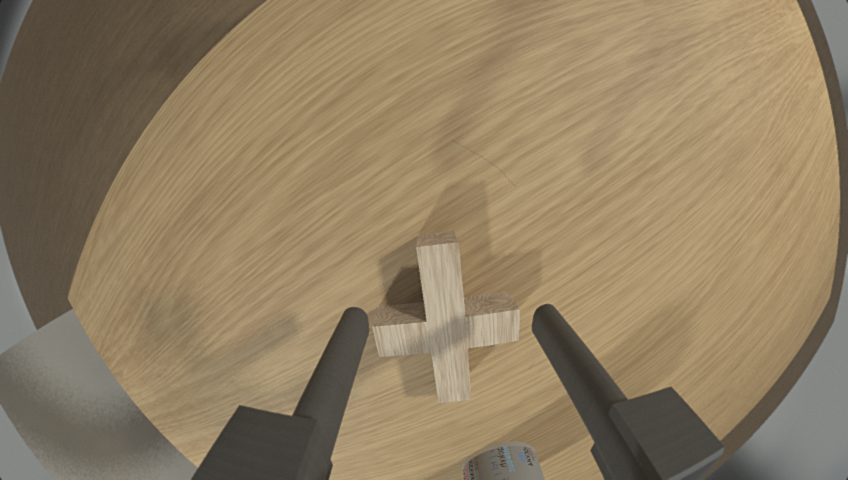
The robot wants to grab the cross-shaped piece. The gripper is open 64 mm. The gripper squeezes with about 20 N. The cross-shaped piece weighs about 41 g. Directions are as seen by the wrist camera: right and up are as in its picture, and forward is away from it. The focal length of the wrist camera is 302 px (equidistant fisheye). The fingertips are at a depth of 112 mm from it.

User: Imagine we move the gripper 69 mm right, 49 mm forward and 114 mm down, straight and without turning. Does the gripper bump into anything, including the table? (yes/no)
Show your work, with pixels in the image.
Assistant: Path of the gripper's tip: (452, 323) to (540, 452)
Height above the table: 54 mm to 35 mm
Nothing is in the way.
Answer: no

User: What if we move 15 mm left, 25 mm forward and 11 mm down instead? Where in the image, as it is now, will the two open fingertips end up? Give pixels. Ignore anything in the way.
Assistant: (349, 328) and (482, 329)

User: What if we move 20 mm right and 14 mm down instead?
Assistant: (421, 356) and (572, 347)
